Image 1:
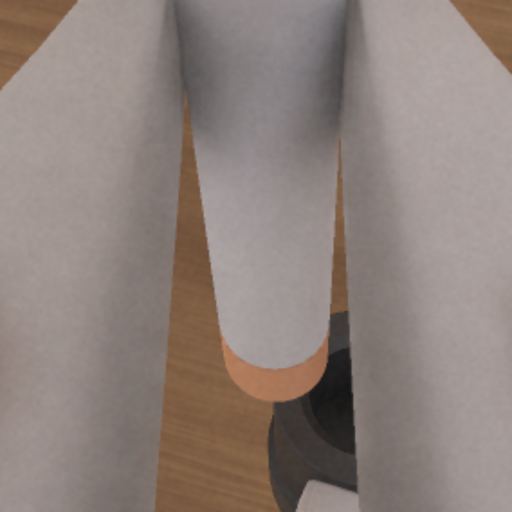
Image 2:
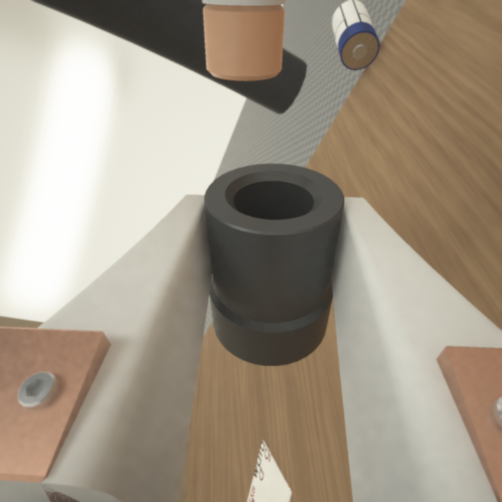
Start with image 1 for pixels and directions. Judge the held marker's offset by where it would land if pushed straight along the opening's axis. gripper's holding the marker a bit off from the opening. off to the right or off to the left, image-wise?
to the left
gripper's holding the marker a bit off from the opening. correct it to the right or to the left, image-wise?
to the right
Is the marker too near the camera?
Yes
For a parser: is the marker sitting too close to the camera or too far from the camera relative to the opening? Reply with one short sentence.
It is too close to the camera.
